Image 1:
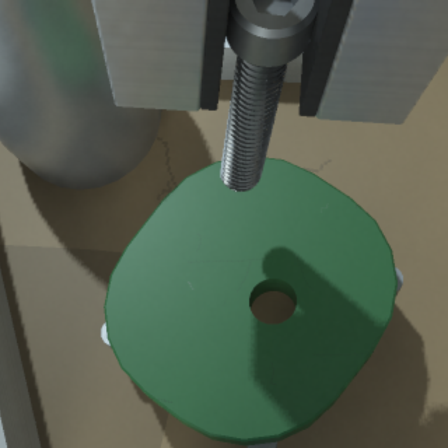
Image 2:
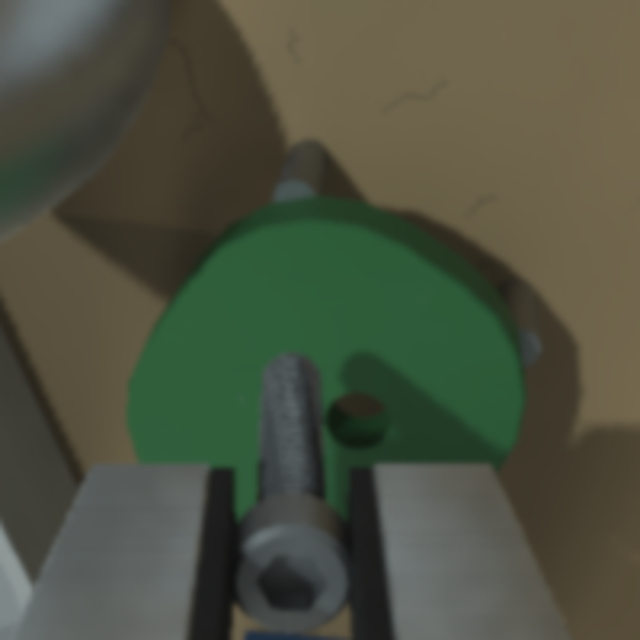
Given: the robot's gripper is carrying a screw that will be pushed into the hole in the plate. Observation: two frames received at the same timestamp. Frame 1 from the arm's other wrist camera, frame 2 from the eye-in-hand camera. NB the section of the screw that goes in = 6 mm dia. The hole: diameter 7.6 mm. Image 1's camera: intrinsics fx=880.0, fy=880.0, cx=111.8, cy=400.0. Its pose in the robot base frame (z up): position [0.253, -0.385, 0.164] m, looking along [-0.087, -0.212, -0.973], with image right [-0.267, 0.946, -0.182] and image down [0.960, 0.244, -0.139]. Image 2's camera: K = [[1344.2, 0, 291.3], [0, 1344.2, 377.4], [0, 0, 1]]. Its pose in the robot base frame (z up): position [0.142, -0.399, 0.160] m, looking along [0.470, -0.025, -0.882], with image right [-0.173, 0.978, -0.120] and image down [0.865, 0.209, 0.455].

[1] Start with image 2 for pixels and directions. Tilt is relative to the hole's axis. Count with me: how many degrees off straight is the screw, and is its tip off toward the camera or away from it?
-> 6 degrees, away from the camera.

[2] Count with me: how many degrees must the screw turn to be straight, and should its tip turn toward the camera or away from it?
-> 6 degrees, toward the camera.

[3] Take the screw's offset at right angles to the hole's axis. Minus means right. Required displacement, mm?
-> -7.8 mm

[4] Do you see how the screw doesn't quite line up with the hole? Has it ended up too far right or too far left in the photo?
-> It's ended up too far left.

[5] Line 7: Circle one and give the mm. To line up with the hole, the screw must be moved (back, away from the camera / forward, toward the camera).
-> Back, away from the camera, 13.1 mm

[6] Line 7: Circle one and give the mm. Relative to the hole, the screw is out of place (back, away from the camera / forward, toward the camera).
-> Forward, toward the camera, 13.1 mm

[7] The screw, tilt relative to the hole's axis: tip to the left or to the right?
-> left

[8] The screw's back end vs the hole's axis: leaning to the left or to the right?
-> right

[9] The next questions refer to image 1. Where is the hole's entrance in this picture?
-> (272, 301)

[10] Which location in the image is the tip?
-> (240, 174)

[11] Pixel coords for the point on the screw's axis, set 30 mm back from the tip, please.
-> (264, 49)

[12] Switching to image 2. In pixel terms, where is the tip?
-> (291, 378)

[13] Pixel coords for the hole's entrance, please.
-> (357, 421)

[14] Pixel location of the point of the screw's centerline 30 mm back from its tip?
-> (291, 522)

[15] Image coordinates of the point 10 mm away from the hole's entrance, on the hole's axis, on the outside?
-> (350, 465)

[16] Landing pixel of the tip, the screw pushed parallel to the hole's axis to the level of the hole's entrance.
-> (310, 307)

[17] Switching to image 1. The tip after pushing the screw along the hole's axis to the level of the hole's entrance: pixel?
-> (244, 215)

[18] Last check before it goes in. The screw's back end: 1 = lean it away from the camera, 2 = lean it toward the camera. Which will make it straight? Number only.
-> 2
